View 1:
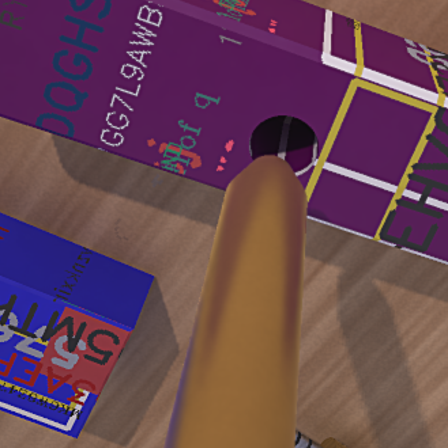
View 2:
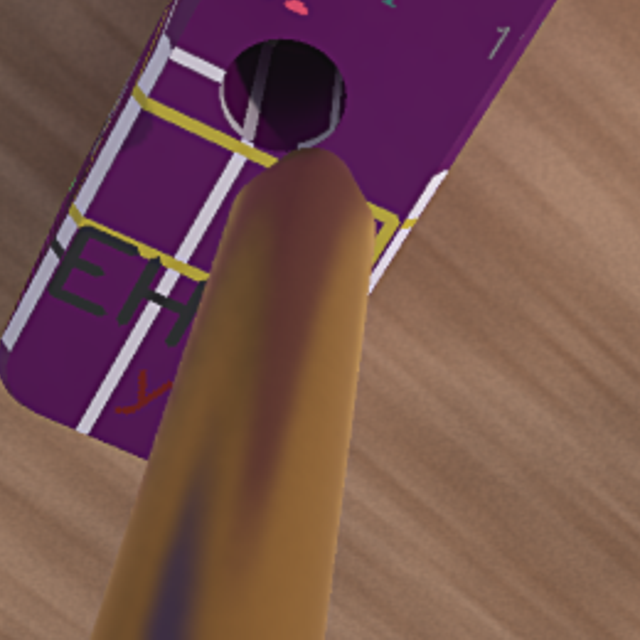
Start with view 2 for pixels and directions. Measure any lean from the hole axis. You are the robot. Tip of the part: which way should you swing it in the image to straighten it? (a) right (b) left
b
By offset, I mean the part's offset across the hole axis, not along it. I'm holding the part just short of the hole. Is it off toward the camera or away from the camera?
It's off toward the camera.
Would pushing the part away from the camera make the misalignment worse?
No
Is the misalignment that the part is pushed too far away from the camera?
No
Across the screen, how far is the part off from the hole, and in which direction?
3.7 mm to the right
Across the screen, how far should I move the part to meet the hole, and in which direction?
3.7 mm to the left
